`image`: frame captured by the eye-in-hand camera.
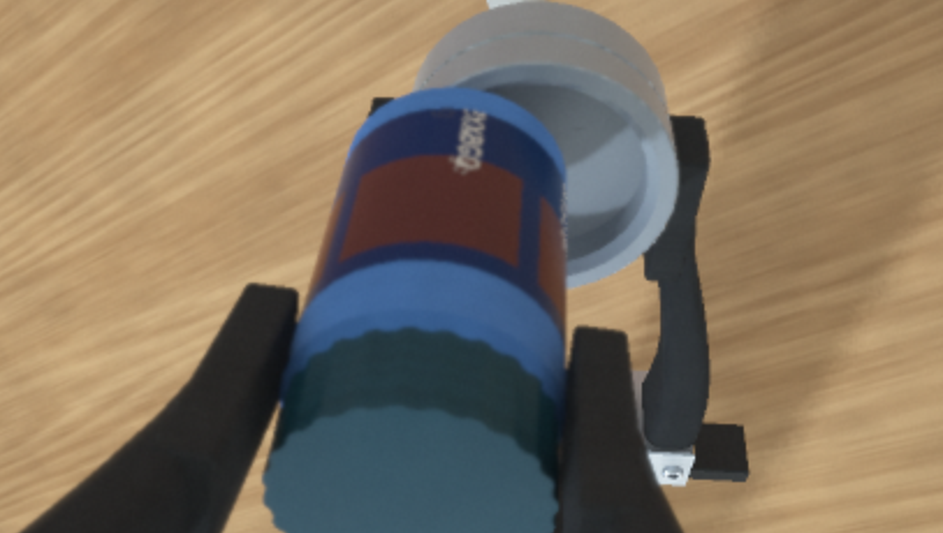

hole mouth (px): (536, 185)
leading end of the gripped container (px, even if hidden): (457, 172)
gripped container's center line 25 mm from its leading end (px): (443, 271)
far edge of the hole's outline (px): (528, 270)
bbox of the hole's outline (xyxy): [426, 90, 648, 271]
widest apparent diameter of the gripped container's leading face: 195 px
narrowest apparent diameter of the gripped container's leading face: 154 px
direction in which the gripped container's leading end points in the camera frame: [0.04, -0.56, 0.83]
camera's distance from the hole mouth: 18.4 cm
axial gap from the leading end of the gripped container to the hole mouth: 1 mm
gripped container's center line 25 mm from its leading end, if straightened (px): (444, 267)
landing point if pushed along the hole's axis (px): (458, 168)
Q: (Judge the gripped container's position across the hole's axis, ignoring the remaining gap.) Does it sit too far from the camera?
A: No.
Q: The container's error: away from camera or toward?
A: Toward the camera.
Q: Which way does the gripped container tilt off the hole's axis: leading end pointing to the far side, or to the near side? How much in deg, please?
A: 2° to the near side
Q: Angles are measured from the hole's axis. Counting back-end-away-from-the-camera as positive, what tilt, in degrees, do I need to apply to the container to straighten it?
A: -2 degrees
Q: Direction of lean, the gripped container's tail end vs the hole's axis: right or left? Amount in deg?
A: 0°
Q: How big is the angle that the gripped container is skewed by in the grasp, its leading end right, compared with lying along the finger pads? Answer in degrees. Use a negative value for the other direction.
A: -2
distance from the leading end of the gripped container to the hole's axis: 14 mm
